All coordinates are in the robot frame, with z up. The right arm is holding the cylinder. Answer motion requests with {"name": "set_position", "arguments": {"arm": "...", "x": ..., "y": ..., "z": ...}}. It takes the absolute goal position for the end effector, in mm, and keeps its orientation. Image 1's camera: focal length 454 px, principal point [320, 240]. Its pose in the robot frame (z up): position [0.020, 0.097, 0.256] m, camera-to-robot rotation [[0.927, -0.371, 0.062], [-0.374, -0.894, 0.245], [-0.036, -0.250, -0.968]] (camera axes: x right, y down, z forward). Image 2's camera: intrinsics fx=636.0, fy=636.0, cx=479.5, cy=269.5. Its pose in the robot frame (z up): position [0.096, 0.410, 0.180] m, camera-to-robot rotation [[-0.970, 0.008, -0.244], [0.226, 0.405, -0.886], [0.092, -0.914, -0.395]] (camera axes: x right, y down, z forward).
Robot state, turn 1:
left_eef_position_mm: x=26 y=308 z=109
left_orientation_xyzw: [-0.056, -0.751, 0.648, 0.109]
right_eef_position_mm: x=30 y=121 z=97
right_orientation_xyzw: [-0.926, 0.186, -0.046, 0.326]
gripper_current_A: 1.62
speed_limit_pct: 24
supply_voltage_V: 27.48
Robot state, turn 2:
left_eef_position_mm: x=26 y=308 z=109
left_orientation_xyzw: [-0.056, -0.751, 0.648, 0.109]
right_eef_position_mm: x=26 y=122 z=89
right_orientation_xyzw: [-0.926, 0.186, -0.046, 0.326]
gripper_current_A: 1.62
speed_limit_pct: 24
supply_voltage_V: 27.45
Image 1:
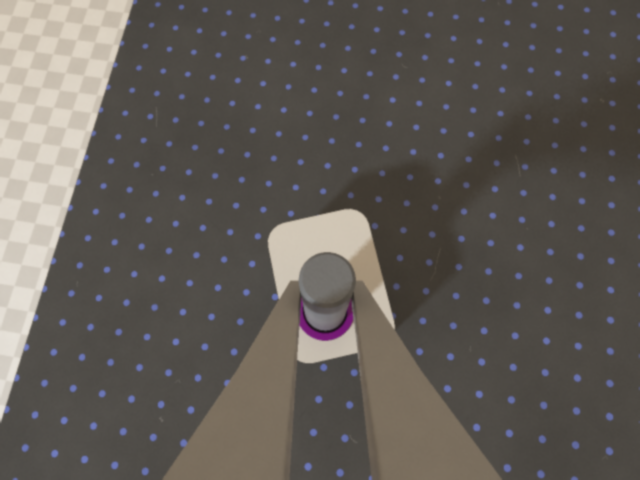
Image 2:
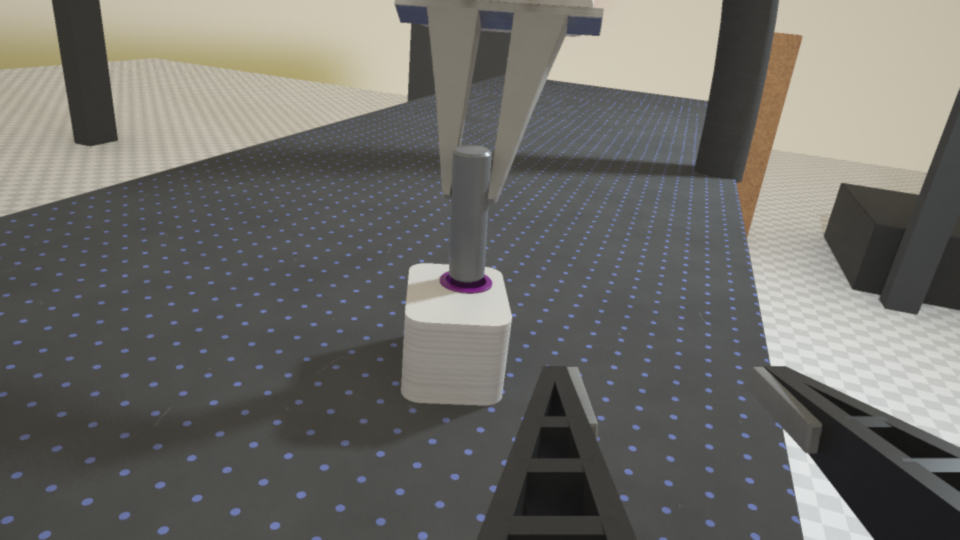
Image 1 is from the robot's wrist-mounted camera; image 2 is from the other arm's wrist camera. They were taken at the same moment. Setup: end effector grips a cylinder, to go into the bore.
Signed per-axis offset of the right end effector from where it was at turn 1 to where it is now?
x=-4 y=1 z=-8

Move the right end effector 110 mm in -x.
{"name": "set_position", "arguments": {"arm": "right", "x": -84, "y": 122, "z": 89}}
